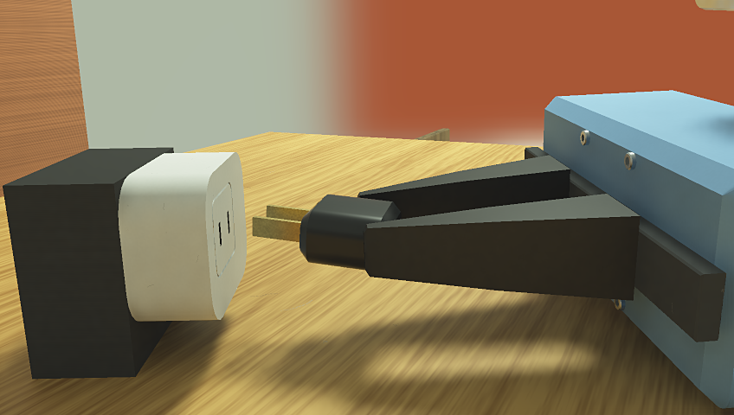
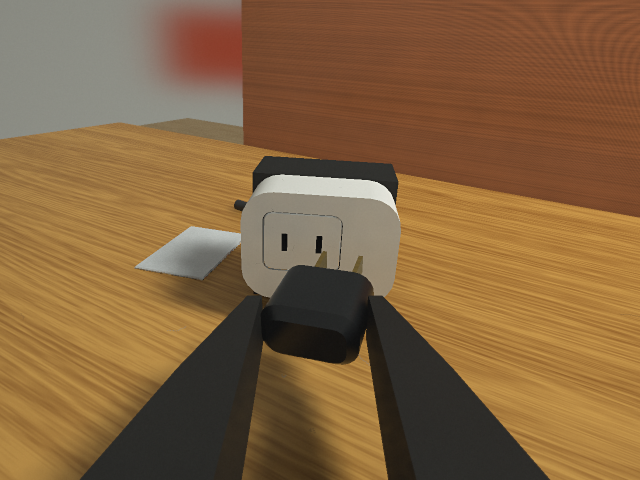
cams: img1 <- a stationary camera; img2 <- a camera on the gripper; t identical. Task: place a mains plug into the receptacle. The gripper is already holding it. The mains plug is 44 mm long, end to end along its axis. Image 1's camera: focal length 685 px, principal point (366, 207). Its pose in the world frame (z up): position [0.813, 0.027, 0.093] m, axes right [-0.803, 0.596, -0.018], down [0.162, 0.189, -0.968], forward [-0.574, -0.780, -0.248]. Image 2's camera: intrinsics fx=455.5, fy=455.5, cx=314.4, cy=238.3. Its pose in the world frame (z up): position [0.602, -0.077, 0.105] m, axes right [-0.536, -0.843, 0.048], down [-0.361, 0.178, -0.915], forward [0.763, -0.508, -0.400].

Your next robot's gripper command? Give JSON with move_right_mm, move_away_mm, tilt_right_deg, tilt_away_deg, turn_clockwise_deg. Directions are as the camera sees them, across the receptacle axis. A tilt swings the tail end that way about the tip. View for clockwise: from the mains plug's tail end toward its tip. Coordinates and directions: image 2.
{"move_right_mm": -15.4, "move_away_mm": -0.9, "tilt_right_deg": 12, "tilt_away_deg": -6, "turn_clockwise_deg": 3}

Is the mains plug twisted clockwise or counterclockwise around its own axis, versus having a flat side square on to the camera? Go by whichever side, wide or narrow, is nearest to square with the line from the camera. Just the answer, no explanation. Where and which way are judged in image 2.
counterclockwise

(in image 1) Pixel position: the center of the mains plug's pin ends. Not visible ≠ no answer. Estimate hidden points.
(259, 219)

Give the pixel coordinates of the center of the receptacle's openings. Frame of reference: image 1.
(224, 228)

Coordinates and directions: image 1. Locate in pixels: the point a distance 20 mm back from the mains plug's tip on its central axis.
(319, 227)

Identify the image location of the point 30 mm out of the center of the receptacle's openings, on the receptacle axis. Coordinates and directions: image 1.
(324, 226)

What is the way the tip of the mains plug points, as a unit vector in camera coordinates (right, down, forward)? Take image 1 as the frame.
[-0.98, -0.12, 0.18]

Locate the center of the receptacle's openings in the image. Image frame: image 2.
(301, 243)

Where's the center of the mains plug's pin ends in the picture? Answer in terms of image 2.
(342, 260)

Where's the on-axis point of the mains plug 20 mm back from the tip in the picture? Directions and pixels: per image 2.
(328, 292)

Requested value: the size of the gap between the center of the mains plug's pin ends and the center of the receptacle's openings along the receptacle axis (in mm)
8

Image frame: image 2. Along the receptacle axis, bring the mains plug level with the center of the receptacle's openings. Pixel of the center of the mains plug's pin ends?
(343, 250)

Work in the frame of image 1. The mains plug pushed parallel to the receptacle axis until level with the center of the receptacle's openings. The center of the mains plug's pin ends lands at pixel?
(234, 220)
